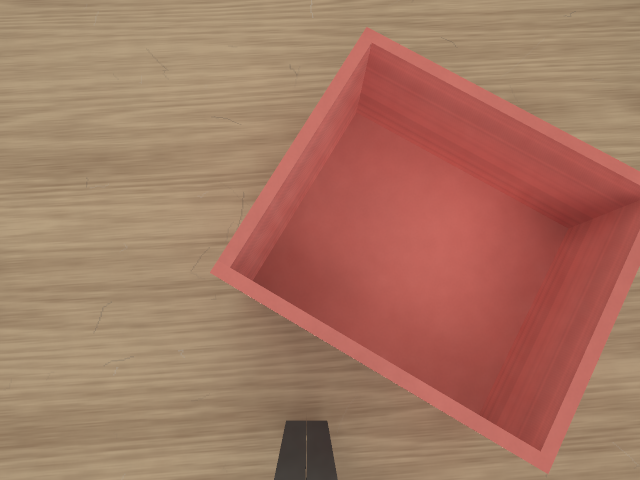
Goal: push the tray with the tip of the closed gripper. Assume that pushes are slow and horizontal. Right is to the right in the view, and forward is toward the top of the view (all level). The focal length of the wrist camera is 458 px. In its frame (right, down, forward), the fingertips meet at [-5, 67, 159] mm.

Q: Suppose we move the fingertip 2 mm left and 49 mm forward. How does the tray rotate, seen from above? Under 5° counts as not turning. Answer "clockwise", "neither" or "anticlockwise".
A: clockwise

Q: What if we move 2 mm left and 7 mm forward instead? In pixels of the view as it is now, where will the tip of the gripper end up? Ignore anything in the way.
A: [300, 411]

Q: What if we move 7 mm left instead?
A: [285, 431]
